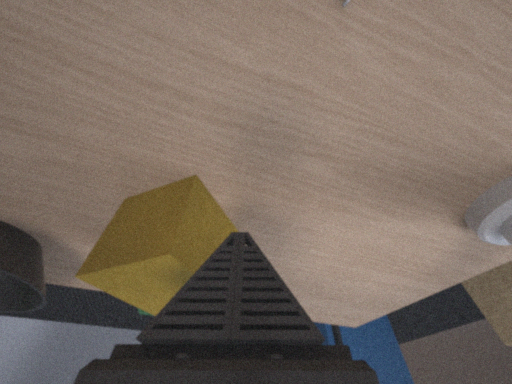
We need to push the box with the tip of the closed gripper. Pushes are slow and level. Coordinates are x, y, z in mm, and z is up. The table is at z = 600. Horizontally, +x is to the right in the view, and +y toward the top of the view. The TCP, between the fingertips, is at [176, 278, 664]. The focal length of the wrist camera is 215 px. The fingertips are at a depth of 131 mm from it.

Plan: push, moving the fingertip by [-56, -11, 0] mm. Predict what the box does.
It slides, and turns counterclockwise by about 25° (seen from above).
